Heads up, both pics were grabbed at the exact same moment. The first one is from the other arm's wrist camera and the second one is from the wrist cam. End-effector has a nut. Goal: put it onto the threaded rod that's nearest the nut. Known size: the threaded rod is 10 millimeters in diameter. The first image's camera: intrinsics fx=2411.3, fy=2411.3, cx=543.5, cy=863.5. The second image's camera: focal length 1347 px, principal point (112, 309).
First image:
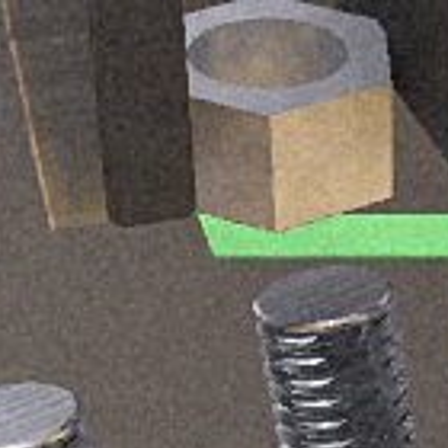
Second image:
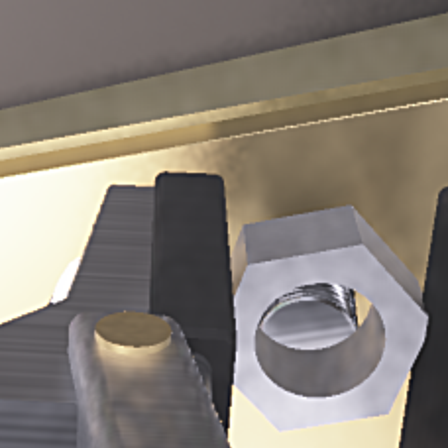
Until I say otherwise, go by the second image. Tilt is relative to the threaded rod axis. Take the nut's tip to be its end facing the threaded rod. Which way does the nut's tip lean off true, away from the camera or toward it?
Toward
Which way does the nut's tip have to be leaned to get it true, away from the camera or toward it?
Away
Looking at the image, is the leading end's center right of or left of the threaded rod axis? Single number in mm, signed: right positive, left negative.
+0.4
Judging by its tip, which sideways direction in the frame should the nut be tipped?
Right
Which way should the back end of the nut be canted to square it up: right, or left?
It should be canted left.
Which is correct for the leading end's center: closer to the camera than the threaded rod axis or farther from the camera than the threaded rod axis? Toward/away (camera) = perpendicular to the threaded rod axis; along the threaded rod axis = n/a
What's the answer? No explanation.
closer
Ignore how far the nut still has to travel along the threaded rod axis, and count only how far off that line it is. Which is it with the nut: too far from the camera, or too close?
Too close to the camera, 7.1 mm.
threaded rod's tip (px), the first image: (322, 293)
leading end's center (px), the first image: (273, 169)
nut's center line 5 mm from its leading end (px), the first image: (270, 101)
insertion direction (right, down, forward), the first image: [0.10, 0.79, 0.61]
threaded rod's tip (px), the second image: (307, 346)
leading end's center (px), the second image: (310, 296)
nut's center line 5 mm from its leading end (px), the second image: (315, 322)
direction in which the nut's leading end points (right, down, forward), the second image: [0.04, -0.45, 0.89]
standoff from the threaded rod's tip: 6.6 mm
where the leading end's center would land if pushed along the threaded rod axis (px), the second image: (310, 274)
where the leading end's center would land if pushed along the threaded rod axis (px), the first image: (288, 259)
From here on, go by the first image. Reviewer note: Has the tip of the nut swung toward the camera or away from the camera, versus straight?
The tip has swung 7° away from the camera.
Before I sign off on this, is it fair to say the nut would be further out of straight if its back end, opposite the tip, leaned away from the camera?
No
